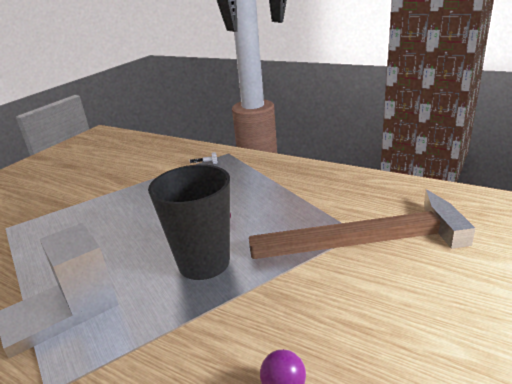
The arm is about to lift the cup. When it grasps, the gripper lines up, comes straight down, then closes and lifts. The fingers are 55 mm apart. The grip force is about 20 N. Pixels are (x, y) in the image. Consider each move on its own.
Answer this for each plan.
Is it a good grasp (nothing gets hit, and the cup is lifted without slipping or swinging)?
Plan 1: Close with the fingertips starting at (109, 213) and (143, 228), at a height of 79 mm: No
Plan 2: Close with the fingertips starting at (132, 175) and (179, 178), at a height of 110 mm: No
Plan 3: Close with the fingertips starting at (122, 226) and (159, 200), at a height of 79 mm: No
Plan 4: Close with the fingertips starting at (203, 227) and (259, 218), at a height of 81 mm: No
